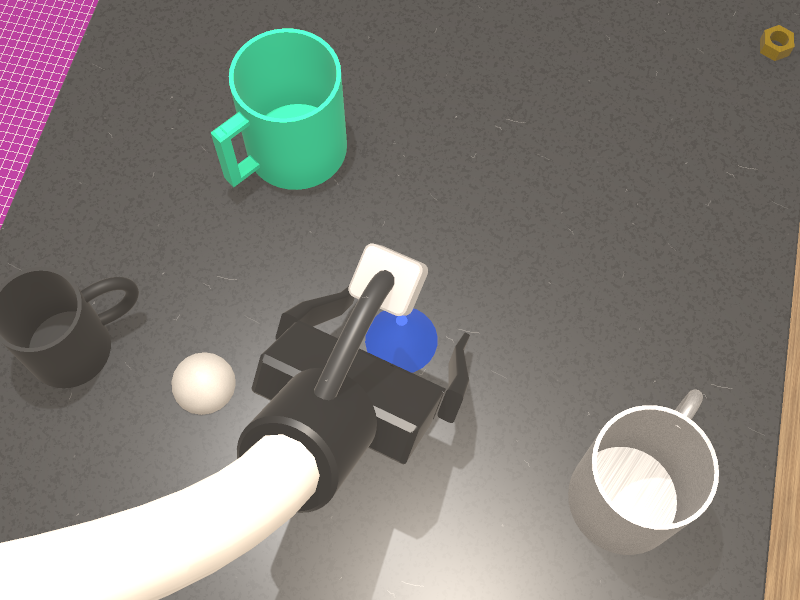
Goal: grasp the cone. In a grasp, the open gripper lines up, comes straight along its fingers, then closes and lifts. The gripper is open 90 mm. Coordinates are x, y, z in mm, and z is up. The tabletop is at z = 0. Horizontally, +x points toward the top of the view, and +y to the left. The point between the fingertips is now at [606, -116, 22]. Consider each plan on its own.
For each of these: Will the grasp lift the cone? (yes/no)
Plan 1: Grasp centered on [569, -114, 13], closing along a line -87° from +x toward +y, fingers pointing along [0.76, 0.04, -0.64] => no
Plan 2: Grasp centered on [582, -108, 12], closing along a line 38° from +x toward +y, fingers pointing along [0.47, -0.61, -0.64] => no
